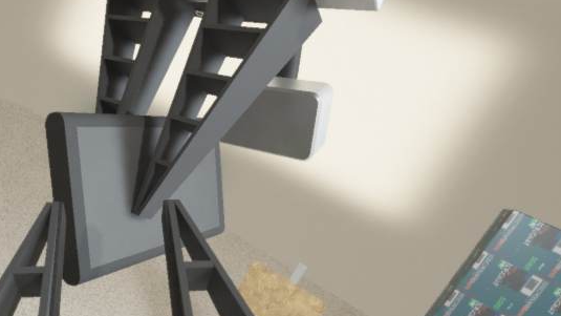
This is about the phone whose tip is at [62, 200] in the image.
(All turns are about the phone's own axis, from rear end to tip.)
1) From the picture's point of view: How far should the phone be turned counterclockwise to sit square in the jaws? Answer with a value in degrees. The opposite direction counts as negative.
-19
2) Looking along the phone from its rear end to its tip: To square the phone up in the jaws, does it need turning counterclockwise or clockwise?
Counterclockwise
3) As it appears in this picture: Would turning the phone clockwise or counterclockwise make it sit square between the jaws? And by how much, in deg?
19 degrees clockwise
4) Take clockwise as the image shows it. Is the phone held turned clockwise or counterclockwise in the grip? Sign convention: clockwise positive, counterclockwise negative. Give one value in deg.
-19
